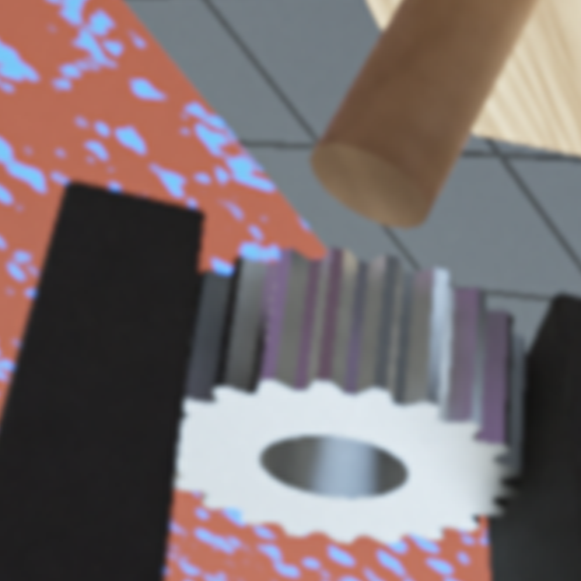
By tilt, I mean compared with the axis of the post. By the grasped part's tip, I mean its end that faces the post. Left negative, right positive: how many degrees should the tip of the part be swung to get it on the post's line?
20°

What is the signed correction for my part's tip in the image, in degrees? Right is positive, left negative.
20°

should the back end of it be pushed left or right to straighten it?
left

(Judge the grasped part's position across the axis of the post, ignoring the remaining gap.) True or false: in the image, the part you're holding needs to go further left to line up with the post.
True

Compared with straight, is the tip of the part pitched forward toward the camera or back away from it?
The tip is pitched back away from the camera.
